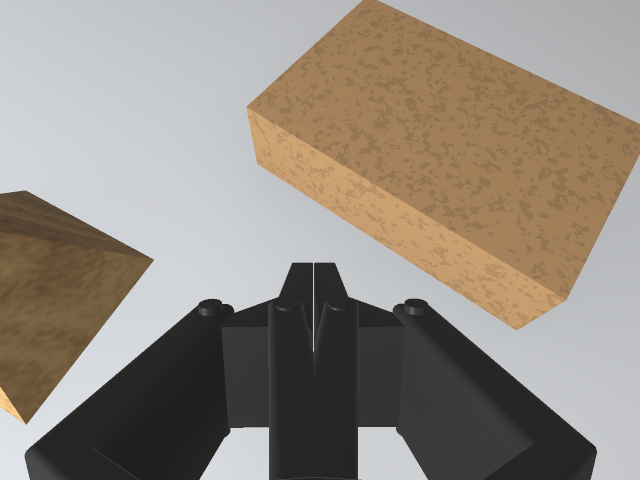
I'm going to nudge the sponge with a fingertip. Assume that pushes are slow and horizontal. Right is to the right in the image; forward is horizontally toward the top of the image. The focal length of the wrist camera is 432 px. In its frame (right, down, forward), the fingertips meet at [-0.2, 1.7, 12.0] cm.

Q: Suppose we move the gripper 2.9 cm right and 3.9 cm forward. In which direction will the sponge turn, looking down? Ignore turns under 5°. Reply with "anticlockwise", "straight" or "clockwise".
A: straight

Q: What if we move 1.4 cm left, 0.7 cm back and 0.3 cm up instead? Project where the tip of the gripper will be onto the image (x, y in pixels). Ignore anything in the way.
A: [259, 323]

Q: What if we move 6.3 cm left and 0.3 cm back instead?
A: [81, 311]

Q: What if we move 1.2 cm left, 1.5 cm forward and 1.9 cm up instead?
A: [268, 222]
